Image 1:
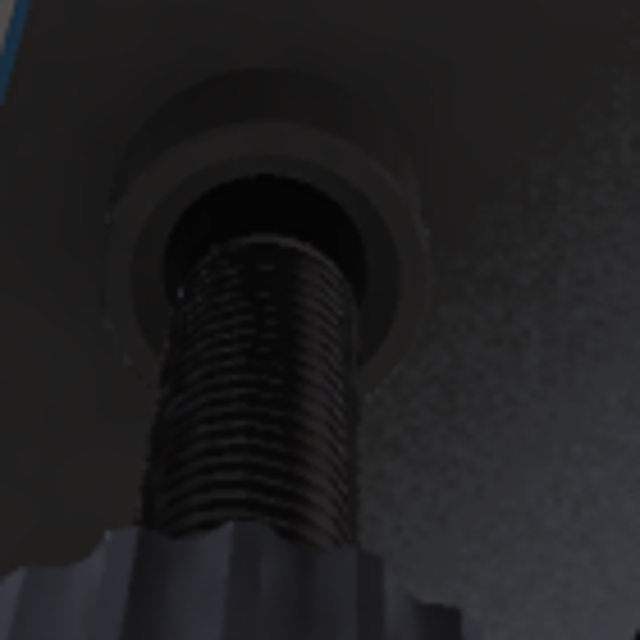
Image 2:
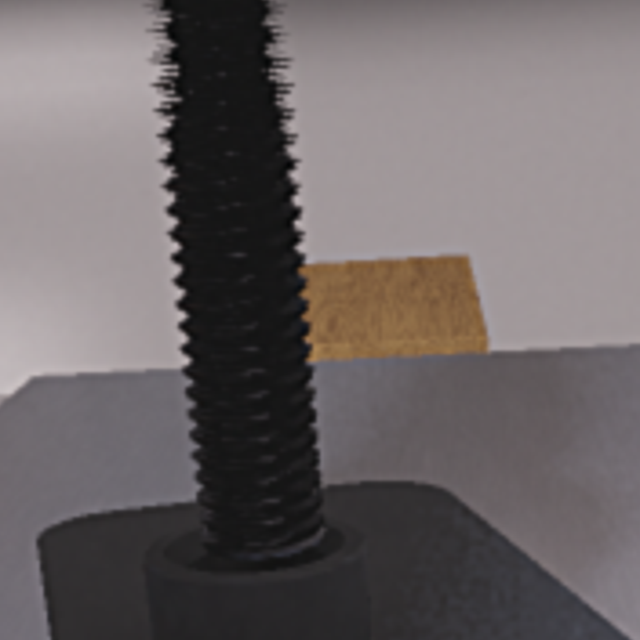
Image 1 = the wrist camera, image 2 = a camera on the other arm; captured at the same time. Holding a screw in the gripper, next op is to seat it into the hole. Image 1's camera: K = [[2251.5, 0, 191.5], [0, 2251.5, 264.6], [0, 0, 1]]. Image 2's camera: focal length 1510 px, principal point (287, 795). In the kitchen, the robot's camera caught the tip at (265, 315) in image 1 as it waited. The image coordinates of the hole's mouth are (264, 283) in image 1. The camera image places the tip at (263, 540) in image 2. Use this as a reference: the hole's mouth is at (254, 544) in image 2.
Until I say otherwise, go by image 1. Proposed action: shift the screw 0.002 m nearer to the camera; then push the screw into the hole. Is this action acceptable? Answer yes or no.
Yes. It's already straight, so go ahead.
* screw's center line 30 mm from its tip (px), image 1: (244, 551)
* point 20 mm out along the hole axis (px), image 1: (263, 413)
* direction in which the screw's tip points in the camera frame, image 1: [0.07, -0.38, 0.92]
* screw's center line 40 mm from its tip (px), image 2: (221, 70)
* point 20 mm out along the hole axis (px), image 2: (238, 327)
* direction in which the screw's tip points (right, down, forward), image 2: [0.08, 0.87, 0.48]
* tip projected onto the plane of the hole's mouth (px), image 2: (264, 549)
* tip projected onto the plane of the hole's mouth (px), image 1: (265, 310)
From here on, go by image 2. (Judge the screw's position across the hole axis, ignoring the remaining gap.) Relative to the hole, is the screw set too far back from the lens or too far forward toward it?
Too far forward toward the lens, 2 mm.
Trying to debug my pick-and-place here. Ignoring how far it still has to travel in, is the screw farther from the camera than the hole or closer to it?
Closer
